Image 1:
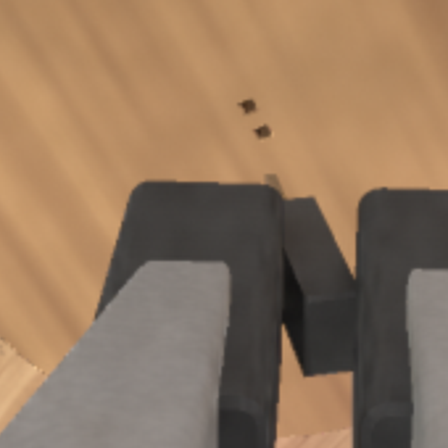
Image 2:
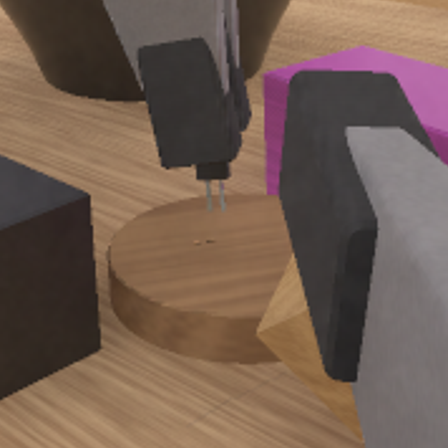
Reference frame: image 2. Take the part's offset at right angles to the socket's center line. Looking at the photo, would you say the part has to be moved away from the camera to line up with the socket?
No

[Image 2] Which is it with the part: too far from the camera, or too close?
Too far from the camera, 0.9 mm.

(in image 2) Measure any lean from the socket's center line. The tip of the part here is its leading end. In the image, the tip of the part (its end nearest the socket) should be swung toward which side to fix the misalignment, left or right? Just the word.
left

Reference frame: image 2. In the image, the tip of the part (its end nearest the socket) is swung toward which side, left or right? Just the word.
right

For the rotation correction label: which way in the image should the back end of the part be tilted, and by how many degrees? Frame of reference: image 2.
Right, 3.1°

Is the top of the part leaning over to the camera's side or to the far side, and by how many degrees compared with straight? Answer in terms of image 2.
To the far side, 14.9 degrees.

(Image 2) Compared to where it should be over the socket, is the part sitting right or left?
right
